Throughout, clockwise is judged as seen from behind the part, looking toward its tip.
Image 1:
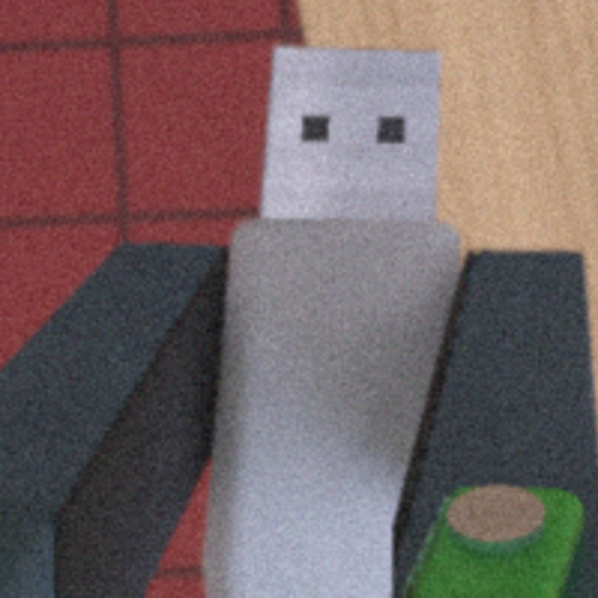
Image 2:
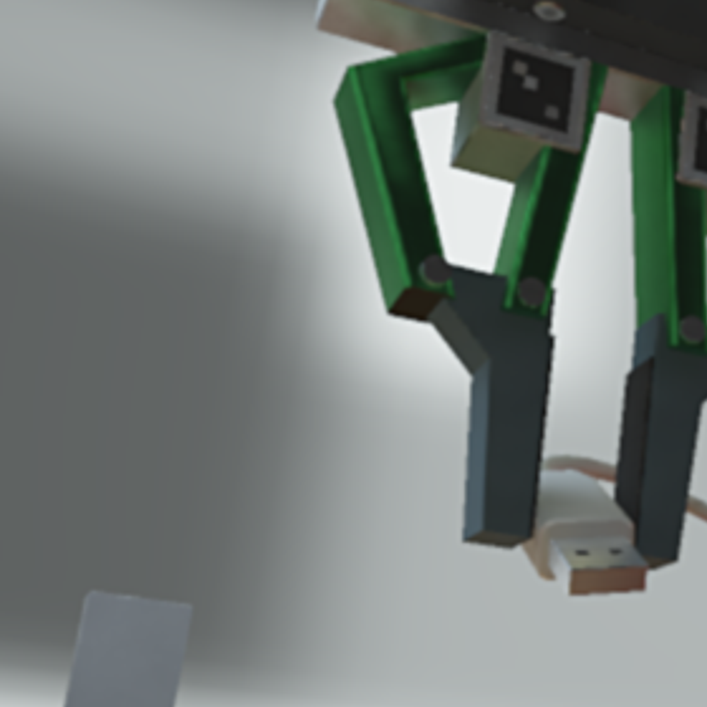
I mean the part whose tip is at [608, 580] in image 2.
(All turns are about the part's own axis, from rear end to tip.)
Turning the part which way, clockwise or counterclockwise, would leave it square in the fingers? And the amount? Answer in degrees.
counterclockwise, 11 deg
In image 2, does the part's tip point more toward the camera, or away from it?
toward
